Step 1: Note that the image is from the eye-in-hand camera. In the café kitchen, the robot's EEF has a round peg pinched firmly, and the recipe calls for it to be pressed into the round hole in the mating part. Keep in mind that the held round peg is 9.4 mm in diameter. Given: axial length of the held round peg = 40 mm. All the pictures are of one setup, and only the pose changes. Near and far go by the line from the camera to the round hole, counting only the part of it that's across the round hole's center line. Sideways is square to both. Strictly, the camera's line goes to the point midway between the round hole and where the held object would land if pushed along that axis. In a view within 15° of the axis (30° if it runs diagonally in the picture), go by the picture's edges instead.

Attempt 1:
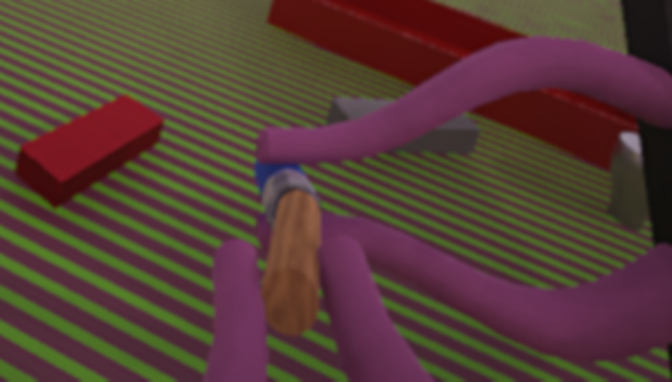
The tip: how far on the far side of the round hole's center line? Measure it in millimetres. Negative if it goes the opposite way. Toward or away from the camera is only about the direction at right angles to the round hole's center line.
-2

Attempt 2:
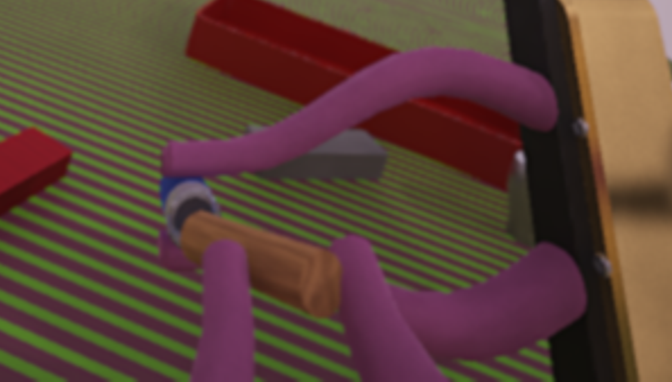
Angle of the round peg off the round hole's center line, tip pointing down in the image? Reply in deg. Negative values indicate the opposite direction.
3
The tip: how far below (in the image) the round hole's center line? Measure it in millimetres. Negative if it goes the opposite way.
0

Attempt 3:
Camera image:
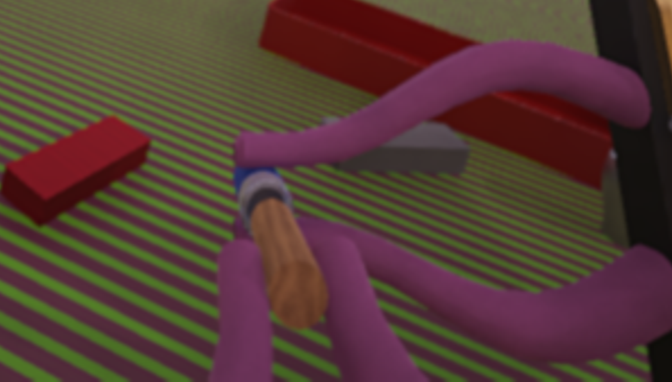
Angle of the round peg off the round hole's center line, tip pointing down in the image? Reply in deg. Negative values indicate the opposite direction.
0
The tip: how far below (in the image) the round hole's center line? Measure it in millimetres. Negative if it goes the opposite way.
0

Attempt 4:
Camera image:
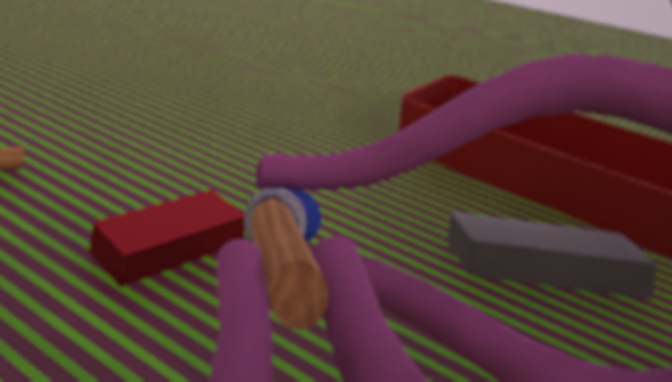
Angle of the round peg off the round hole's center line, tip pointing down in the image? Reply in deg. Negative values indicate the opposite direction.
-12
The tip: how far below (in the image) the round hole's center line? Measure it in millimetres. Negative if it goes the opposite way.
0

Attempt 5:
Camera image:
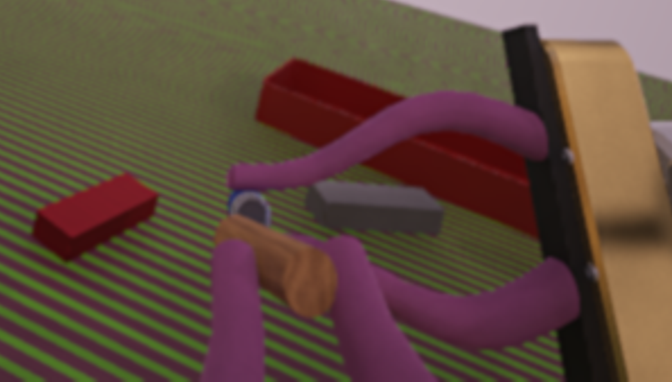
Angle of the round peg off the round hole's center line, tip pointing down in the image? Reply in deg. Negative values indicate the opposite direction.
-1
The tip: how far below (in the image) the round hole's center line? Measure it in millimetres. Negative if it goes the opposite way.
-3
